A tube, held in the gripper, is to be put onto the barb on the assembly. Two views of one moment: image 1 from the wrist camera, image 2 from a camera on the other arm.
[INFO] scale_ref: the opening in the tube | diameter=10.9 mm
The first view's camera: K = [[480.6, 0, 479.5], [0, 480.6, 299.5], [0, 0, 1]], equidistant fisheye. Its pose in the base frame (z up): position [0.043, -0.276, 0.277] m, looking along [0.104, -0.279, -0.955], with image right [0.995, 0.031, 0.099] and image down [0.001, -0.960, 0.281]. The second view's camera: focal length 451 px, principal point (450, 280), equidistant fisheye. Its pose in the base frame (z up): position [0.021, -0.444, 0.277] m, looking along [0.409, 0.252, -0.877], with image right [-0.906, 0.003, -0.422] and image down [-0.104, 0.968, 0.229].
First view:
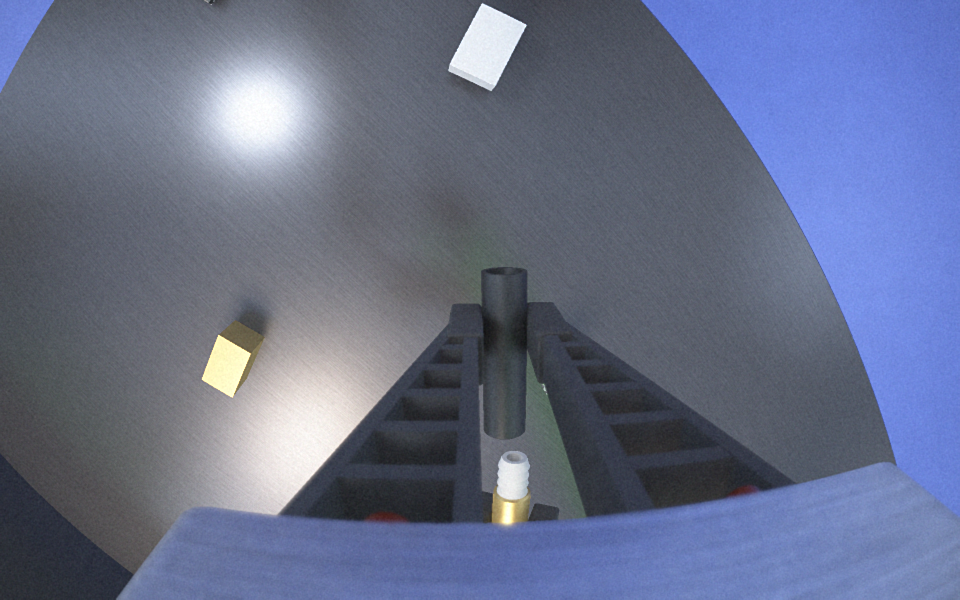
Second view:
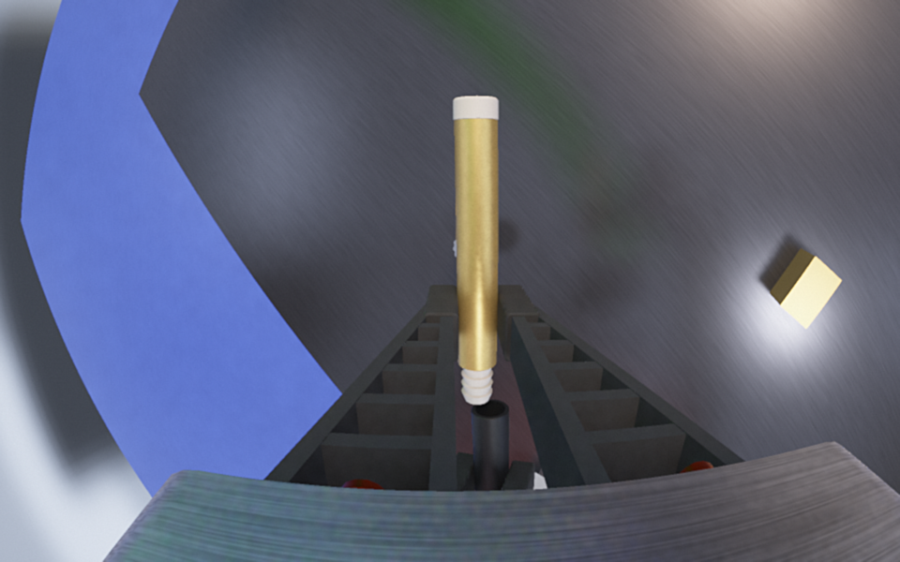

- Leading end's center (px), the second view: (490, 408)
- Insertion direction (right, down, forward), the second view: [-0.02, -0.96, -0.29]
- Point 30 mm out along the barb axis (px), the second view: (476, 464)
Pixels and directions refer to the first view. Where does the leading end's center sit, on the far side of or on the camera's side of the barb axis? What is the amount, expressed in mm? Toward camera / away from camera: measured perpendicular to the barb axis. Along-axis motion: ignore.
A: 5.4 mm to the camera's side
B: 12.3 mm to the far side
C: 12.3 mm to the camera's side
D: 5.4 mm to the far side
D
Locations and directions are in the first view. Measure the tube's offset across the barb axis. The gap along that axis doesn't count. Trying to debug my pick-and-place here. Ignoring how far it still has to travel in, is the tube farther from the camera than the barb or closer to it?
Farther
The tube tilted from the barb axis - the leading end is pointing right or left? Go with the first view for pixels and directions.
Right
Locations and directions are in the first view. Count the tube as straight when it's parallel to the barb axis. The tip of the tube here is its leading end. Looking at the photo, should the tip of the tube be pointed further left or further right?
It should be pointed further left.
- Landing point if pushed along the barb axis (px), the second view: (490, 391)
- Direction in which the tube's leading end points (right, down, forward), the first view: [0.02, 0.97, 0.24]
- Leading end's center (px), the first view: (504, 429)
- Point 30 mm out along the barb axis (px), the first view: (520, 373)
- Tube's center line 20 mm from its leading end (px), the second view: (491, 451)
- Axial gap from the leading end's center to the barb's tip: 7.3 mm
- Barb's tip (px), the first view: (514, 457)
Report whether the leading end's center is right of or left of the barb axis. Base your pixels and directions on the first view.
Left
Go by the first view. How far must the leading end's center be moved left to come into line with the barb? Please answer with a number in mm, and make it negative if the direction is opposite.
-3.8
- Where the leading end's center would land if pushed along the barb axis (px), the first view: (503, 448)
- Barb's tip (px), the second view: (476, 398)
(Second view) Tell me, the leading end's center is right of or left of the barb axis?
Right
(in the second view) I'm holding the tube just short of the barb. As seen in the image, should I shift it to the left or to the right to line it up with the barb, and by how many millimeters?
To the left, 4.7 mm
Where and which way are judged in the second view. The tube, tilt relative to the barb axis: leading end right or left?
Left
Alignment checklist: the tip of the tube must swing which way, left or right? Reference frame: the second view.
right
